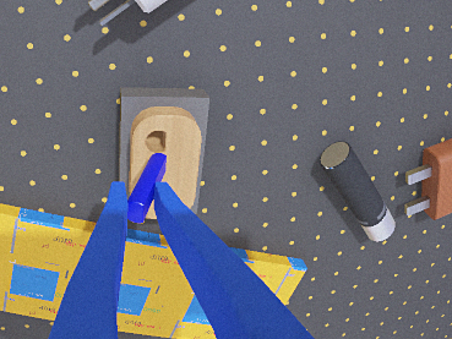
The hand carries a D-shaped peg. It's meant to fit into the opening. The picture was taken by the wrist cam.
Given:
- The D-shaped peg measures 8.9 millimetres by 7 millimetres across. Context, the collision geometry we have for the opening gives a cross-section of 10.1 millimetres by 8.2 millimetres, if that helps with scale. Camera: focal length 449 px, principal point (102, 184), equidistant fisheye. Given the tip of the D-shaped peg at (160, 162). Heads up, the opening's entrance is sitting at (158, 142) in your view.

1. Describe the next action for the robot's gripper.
Swing the D-shaped peg's rear end 20° right, pivoting on its tip. Shift the D-shaped peg 1.2 mm right and 4.7 mm to the near side. Then slide it straight in.
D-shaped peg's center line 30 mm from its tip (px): (139, 205)
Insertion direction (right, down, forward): [0.00, -0.49, 0.87]
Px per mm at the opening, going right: 2.4
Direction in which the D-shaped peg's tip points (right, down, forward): [0.34, -0.53, 0.78]
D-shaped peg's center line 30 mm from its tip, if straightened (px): (169, 201)
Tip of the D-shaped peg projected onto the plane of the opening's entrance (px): (157, 153)
